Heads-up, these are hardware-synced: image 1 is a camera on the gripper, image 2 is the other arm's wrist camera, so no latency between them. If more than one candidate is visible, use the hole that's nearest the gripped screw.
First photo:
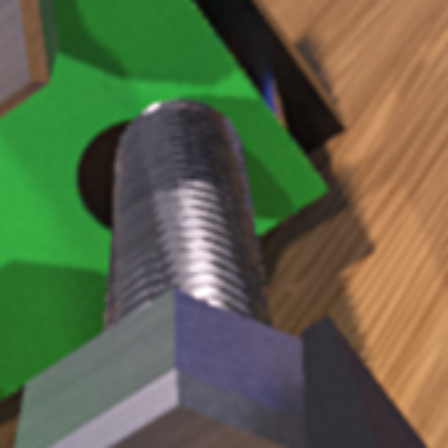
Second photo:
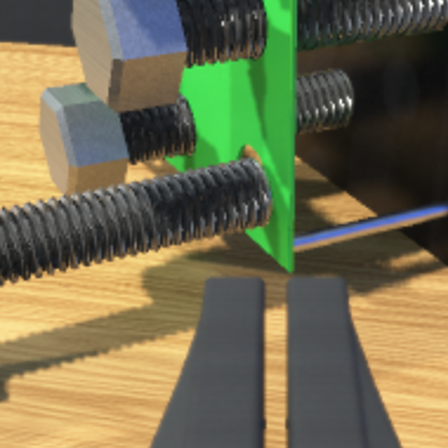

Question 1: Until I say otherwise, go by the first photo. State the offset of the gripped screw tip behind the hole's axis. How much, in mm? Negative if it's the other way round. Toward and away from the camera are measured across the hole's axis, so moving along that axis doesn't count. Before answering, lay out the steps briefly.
The first photo: tip at [180, 157], hole at [140, 180]
The second photo: tip at [257, 191], hole at [251, 180]
Let g be the gap along the axis, d the offset away from the first photo's camera, and s the offset to the right in the first photo
s ≈ 6.2 mm
In the first photo it looks -3.9 mm out along the axis: 0.37 g + 0.93 d - 0.03 s = -3.9
In the second photo it looks -1.0 mm out along the axis: 0.92 g + 0.36 d - 0.18 s = -1.0
Solving: g = 2.0 mm, d = -4.8 mm
Final answer: -4.8
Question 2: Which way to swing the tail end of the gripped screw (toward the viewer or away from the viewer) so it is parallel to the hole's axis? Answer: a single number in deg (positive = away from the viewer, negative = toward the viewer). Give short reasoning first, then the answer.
Tip at [180, 157]
50 mm back along its center line: [185, 299]
If it were straight, that would be at [180, 302]
The difference has a component of 3.4 px toward the viewer
At about 7.34 px/mm, that's 3.4 / 7.34 = 0.5 mm
Its tail end leans asin(0.5 / 50) = 1° that way, so its tip points away from the viewer
Final answer: 1
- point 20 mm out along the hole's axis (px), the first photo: [136, 231]
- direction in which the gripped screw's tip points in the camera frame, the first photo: [0.08, -0.40, 0.91]
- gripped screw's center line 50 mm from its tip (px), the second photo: [86, 228]
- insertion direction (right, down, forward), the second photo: [0.89, -0.25, 0.38]
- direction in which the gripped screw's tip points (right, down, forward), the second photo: [0.88, -0.26, 0.39]
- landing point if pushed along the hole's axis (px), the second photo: [264, 190]
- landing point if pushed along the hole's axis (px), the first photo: [180, 152]
